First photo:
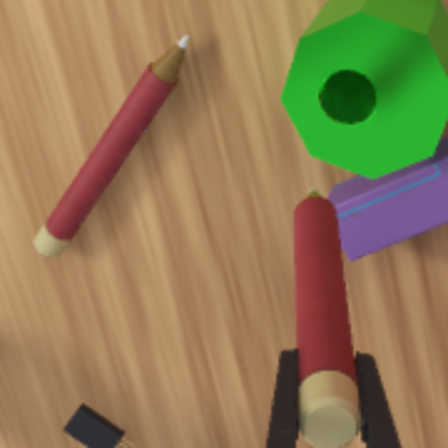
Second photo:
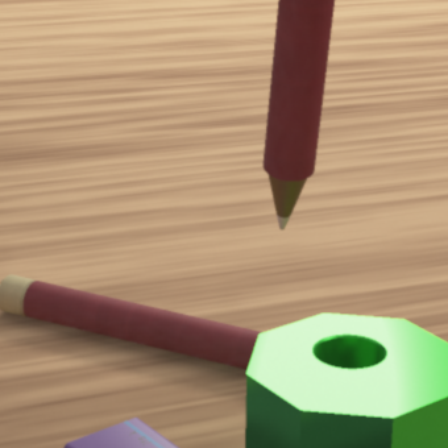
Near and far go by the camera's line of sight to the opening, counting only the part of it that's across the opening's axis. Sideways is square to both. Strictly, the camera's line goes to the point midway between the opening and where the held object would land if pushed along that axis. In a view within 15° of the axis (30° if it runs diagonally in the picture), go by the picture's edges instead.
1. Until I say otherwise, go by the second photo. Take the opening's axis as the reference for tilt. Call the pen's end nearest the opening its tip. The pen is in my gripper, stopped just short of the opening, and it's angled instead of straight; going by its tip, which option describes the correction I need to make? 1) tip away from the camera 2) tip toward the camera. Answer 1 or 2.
2
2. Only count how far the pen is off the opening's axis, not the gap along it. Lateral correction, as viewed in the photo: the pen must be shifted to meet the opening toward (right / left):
Right
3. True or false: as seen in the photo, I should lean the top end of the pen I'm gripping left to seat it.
True
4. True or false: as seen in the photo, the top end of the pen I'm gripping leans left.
False
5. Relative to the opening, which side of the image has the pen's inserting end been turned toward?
Left
